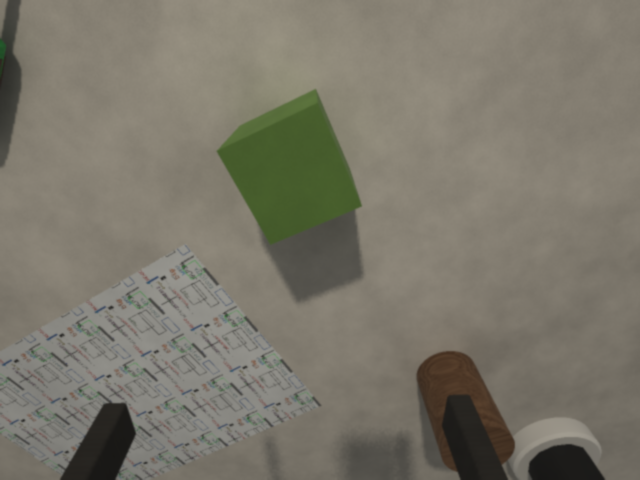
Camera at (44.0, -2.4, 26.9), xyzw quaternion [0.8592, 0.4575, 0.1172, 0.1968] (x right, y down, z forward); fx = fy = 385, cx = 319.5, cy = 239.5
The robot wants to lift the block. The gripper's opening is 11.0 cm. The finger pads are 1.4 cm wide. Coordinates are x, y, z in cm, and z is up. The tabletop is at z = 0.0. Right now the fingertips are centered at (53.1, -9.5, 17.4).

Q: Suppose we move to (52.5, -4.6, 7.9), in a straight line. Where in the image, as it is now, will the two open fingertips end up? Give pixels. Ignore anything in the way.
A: (262, 222) and (465, 219)

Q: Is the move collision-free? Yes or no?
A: Yes
